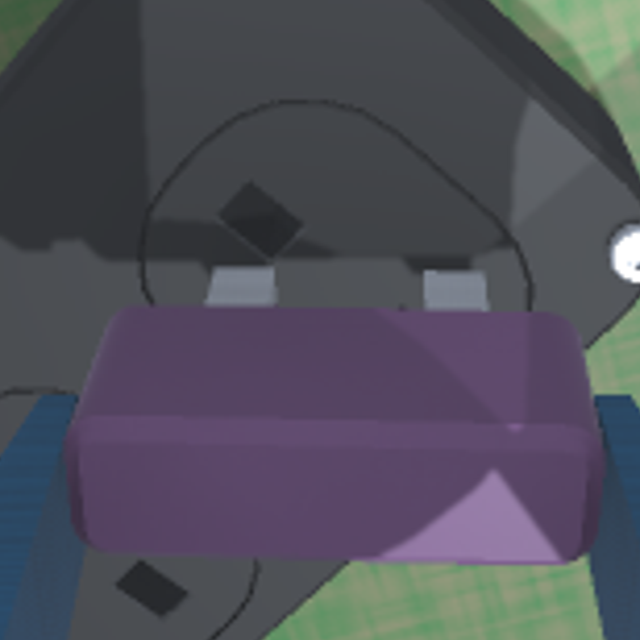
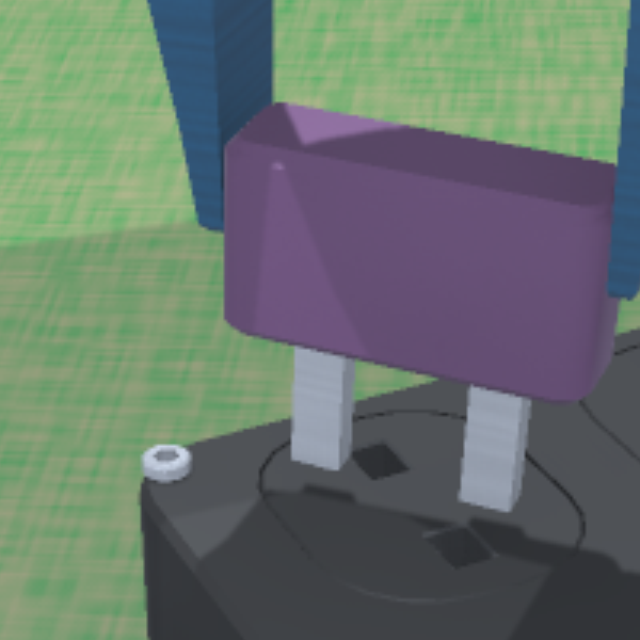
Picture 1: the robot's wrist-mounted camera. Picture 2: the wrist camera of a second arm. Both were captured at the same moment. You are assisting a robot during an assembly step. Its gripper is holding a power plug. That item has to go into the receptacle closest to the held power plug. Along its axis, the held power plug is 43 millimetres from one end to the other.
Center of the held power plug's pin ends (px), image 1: (349, 284)
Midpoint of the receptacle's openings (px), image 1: (337, 284)
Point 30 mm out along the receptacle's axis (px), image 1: (337, 427)
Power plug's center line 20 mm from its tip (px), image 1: (342, 373)
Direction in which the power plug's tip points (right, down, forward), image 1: [0.04, -0.50, 0.86]
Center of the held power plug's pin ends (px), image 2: (403, 480)
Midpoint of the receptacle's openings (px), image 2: (418, 500)
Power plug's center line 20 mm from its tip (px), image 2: (414, 335)
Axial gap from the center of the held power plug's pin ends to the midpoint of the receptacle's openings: 3.6 mm
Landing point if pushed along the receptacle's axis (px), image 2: (403, 505)
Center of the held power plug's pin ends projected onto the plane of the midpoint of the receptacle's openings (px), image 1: (349, 270)
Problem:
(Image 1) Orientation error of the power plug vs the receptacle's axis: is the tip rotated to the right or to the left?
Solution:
Right
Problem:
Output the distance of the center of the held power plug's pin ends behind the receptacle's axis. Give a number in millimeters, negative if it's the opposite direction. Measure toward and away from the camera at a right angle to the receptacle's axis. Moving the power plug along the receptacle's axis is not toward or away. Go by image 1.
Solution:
-1.7
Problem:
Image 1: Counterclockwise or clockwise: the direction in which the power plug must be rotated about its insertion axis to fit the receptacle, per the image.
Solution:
clockwise
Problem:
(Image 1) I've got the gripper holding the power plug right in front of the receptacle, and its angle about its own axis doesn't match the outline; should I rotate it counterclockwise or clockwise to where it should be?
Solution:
Rotate it 42° clockwise.
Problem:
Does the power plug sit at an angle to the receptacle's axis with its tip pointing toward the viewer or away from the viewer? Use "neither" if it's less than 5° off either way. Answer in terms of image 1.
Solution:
neither
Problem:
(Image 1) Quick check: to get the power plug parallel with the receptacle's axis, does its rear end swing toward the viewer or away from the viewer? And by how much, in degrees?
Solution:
Away, 1°
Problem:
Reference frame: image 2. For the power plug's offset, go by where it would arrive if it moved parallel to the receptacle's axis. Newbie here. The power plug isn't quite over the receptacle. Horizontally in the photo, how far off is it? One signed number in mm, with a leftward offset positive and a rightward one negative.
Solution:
+1.8 mm
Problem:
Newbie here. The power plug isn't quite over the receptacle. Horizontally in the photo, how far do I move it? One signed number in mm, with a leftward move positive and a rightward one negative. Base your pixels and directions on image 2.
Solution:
-1.8 mm
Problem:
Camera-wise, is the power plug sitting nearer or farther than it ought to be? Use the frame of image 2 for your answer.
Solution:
nearer
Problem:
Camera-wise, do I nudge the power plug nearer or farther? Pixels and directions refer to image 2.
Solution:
farther
